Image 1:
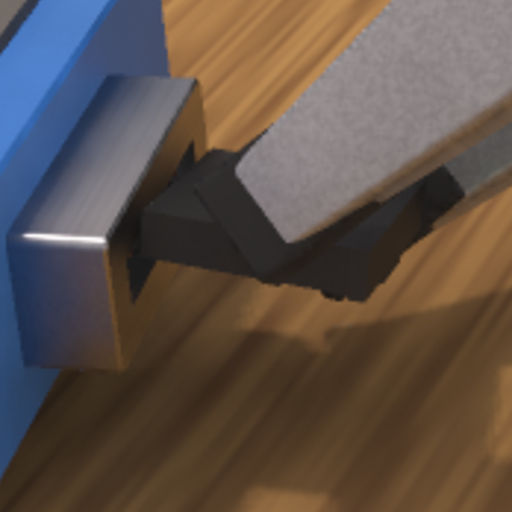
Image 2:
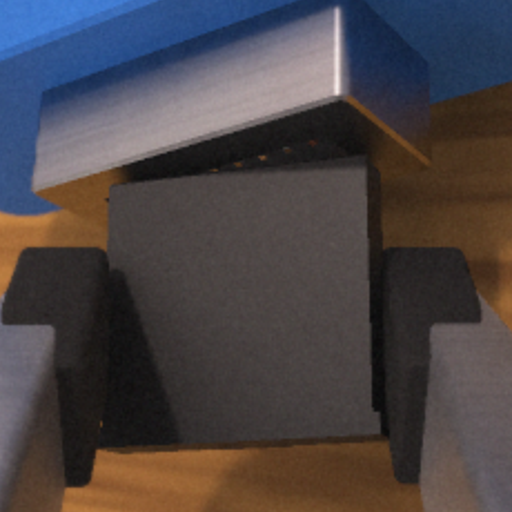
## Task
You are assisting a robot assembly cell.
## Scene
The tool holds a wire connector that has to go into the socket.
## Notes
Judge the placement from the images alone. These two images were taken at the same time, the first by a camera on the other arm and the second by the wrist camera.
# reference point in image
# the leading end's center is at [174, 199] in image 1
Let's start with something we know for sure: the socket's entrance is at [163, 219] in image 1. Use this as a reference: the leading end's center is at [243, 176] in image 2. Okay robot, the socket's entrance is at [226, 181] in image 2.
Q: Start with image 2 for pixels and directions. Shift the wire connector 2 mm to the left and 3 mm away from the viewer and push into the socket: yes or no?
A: No. Swing the wire connector's rear end 7 degrees toward the viewer, pivoting on its leading end. Roll it 14 degrees anticlockwise, as seen from its rear end. Then make that move, and push it straight in.
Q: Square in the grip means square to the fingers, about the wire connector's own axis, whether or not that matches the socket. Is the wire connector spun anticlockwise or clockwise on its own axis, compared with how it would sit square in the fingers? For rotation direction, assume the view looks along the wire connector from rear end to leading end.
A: anticlockwise
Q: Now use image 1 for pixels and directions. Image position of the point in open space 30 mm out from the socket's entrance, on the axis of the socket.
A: [416, 234]
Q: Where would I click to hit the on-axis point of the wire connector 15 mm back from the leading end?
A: [297, 221]
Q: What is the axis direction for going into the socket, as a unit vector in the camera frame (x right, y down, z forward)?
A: [-0.96, -0.01, 0.30]
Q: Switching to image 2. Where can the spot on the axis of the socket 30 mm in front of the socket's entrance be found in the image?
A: [215, 472]
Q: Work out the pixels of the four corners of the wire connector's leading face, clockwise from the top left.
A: [109, 183], [365, 152], [380, 169], [133, 199]
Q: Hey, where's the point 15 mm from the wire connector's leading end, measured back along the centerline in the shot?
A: [243, 323]
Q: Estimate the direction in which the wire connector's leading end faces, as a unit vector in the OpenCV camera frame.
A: [-0.01, -0.97, 0.25]
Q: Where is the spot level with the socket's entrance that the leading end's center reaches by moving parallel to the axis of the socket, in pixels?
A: [243, 171]
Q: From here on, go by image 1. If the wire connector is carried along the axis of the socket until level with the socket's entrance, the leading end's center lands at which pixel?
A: [169, 199]
